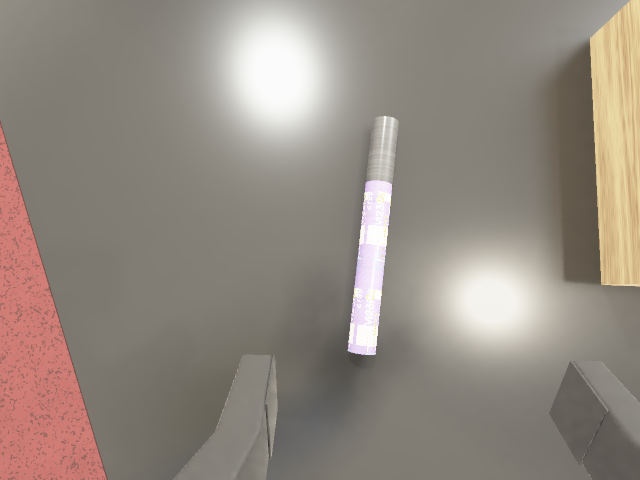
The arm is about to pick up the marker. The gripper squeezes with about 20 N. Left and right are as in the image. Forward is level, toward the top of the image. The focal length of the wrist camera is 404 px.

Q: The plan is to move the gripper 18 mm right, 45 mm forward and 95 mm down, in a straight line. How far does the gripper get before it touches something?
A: All the way

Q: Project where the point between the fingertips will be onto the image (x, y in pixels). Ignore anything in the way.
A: [405, 260]

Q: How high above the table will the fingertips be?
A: 26 mm

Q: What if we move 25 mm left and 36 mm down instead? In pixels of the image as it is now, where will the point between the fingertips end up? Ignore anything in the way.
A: [330, 364]

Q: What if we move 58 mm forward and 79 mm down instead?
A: [377, 233]
